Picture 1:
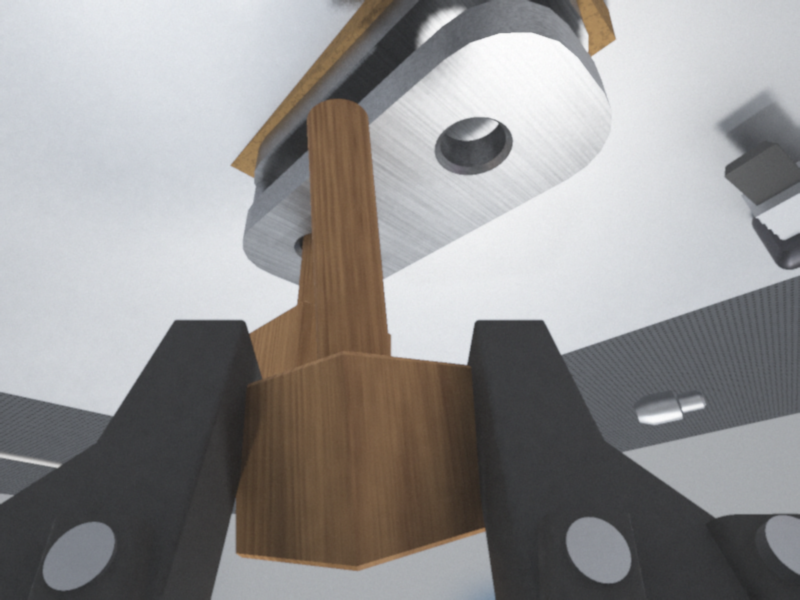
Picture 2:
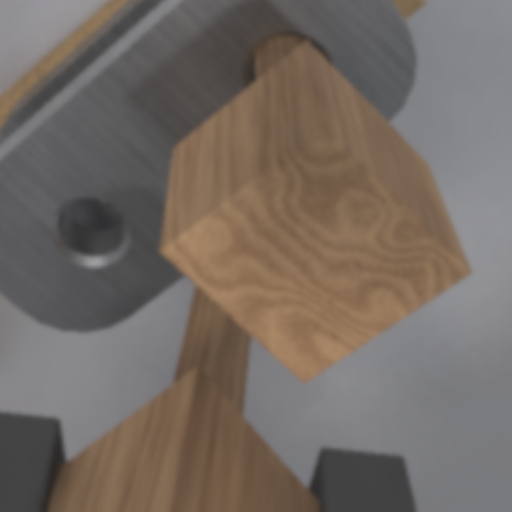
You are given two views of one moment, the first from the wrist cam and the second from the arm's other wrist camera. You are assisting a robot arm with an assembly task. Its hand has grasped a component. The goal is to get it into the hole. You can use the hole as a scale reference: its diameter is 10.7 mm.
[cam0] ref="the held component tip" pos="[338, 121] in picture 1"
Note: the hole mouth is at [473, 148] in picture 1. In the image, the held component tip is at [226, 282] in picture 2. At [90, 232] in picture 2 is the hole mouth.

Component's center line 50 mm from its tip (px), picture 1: [362, 477]
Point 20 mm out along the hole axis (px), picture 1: [485, 250]
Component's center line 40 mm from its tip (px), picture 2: [189, 504]
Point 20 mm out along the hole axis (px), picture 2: [62, 334]
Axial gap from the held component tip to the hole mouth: 1 mm
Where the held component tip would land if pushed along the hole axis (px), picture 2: [226, 278]
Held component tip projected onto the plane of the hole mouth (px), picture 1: [338, 116]
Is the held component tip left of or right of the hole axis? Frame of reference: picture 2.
Right
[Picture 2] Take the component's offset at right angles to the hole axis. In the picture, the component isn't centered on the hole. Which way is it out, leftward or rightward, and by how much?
Rightward, 22 mm
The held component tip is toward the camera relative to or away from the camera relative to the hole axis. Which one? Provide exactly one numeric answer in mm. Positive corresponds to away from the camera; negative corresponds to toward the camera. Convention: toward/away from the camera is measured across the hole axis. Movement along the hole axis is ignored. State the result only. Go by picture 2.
4
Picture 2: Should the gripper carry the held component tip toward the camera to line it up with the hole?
Yes
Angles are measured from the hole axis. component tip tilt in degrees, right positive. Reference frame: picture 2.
6
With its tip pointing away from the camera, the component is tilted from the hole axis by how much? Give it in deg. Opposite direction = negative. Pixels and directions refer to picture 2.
9
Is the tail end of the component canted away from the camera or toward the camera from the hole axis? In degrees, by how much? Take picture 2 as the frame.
Toward, 9°
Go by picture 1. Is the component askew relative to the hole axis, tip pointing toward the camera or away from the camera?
Toward
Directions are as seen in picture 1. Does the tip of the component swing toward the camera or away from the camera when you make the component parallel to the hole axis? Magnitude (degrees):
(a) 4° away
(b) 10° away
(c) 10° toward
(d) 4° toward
b
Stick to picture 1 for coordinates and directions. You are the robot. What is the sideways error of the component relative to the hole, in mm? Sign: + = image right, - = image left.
-21 mm
